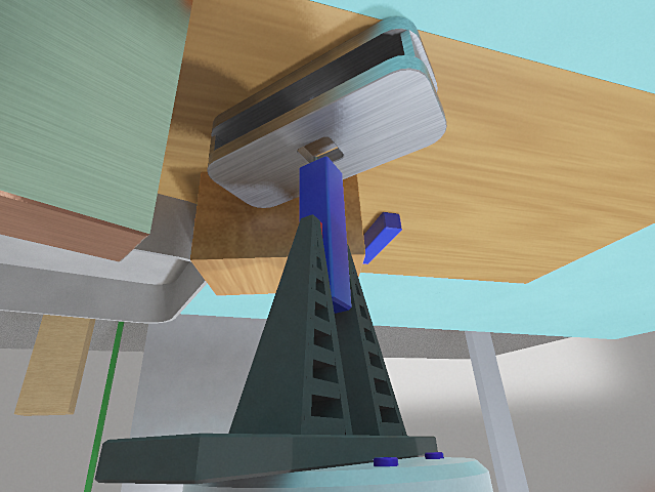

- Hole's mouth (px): [321, 153]
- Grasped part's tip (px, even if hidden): [320, 169]
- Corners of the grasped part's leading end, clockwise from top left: [301, 166], [325, 156], [340, 172], [316, 182]
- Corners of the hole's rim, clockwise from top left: [295, 150], [327, 135], [345, 157], [315, 169]
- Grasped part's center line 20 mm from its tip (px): [322, 212]
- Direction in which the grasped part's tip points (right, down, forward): [-0.03, -0.88, 0.48]
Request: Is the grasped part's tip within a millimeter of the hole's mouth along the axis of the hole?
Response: No
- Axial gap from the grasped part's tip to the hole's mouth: 8.4 mm
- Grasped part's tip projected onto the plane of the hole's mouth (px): [320, 152]
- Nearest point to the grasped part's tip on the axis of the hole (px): [321, 170]
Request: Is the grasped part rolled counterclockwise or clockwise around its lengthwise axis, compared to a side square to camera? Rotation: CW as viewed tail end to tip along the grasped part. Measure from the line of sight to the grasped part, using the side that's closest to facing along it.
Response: Counterclockwise
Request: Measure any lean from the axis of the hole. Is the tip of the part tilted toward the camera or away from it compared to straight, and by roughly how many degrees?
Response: Away from the camera, 2.3°
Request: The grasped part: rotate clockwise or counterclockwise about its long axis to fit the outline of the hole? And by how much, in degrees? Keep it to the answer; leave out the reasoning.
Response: 0.0°
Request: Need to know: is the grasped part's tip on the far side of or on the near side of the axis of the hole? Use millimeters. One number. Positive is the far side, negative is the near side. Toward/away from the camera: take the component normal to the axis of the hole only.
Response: -0.7
